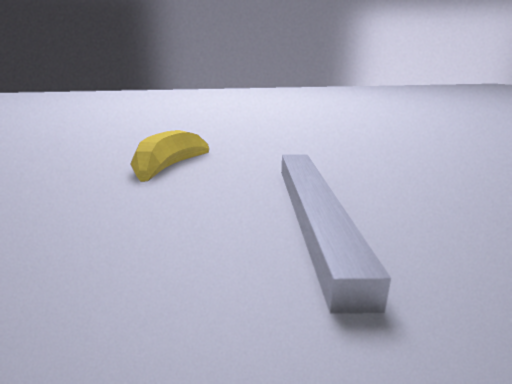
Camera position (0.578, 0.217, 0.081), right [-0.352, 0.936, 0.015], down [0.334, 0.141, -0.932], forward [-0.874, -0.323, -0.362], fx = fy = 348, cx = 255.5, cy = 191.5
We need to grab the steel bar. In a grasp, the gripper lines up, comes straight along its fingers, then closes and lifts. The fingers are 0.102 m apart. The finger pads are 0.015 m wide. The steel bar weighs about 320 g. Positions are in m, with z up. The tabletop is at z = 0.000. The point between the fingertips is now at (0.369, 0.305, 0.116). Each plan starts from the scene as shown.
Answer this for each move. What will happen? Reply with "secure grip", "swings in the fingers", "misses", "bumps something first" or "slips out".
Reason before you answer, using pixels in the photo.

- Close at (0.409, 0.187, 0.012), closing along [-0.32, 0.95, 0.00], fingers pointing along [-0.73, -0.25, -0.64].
Open fingertips: (218, 196) and (414, 201)
Their height above the table: 0.012 m
Way in: clear.
The fingers overlap it by 0.012 m from their tips.
Width at the pads: 0.019 m
Once gripped, the pads press on it head-on.
Weight: about 320 g
Center of mass: (314, 204)
The pads can hold that.
Answer: secure grip

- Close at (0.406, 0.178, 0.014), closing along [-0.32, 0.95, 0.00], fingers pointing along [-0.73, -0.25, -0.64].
Open fingertips: (205, 189) and (396, 194)
Their height above the table: 0.014 m
Way in: clear.
The fingers overlap it by 0.010 m from their tips.
Width at the pads: 0.018 m
Once gripped, the pads press on it head-on.
Weight: about 320 g
Center of mass: (314, 204)
The pads can hold that.
Answer: secure grip

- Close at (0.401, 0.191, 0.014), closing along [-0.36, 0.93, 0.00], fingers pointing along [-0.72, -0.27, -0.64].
Open fingertips: (229, 190) and (419, 192)
Their height above the table: 0.014 m
Way in: clear.
The fingers overlap it by 0.009 m from their tips.
Width at the pads: 0.018 m
Once gripped, the pads press on it head-on.
Weight: about 320 g
Center of mass: (314, 204)
The pads can hold that.
Answer: secure grip

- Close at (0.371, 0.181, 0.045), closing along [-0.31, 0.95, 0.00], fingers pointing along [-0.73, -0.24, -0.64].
Open fingertips: (235, 121) and (409, 125)
Their height above the table: 0.045 m
Way in: clear.
Between the pads: nothing. They close 0.032 m to the side of it.
Answer: misses

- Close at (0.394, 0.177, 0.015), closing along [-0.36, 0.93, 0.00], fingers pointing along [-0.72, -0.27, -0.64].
Open fingertips: (213, 180) and (392, 182)
Their height above the table: 0.015 m
Way in: clear.
The fingers overlap it by 0.007 m from their tips.
Width at the pads: 0.018 m
Once gripped, the pads press on it head-on.
Weight: about 320 g
Center of mass: (314, 204)
The pads can hold that.
Answer: secure grip

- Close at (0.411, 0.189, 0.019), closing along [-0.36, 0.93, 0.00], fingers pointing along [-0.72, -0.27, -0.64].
Open fingertips: (217, 187) and (417, 189)
Their height above the table: 0.019 m
Way in: clear.
The fingers overlap it by 0.001 m from their tips.
Width at the pads: 0.018 m
Once gripped, the pads press on it head-on.
Weight: about 320 g
Center of mass: (314, 204)
The pads can hold that.
Answer: secure grip
